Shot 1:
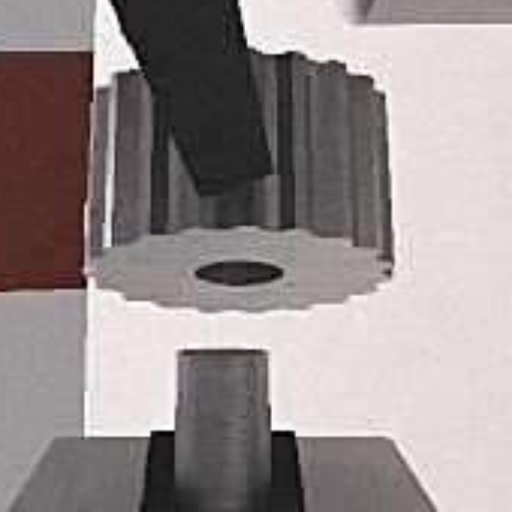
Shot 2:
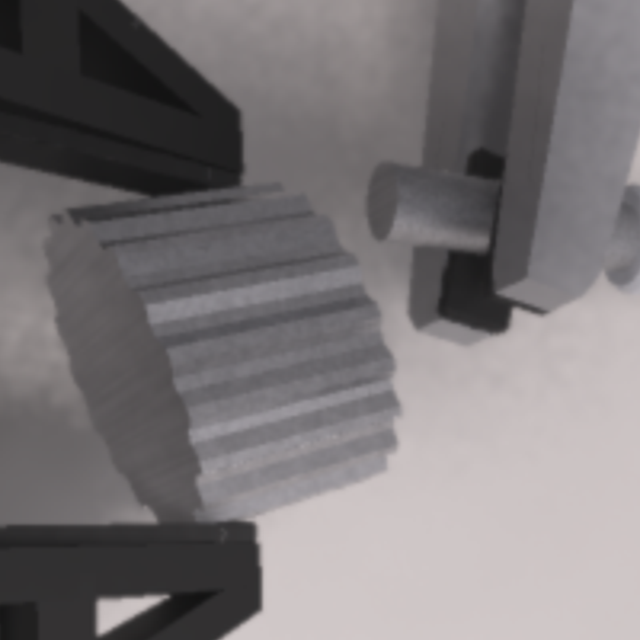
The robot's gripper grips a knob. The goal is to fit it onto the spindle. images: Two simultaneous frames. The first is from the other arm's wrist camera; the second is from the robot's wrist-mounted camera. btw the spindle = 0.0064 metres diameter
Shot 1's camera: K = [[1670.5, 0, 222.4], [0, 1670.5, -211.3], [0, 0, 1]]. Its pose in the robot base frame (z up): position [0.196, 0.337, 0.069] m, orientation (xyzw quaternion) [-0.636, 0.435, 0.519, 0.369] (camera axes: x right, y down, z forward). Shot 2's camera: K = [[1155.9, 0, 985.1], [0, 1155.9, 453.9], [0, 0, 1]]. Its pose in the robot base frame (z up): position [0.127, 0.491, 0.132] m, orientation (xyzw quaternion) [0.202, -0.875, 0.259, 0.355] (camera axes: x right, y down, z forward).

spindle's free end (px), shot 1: (222, 352)
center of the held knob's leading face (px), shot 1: (239, 273)
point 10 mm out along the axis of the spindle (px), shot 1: (222, 200)
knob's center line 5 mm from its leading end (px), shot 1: (239, 207)
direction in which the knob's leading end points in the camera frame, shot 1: [0.00, 0.85, -0.53]
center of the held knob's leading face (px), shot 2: (319, 335)
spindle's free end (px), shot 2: (381, 201)
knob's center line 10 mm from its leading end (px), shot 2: (173, 368)
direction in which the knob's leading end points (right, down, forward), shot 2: [0.61, -0.31, 0.73]
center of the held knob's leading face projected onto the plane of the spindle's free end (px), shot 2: (383, 340)
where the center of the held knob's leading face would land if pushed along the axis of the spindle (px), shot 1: (239, 339)
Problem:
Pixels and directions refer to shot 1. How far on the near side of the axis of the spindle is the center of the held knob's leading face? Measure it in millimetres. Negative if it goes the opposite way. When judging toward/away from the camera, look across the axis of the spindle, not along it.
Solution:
-11
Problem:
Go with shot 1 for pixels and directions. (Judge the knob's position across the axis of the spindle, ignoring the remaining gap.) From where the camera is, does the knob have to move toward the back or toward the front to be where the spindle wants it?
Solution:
front
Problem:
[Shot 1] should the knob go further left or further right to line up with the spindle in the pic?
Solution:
further left
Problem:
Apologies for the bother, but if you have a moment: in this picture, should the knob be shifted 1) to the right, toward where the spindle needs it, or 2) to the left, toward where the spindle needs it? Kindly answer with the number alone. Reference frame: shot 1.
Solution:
2
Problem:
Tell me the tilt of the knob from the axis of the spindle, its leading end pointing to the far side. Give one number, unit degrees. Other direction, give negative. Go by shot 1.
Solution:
-18
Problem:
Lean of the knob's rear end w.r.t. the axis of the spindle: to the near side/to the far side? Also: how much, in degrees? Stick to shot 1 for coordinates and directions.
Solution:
far side, 18 degrees
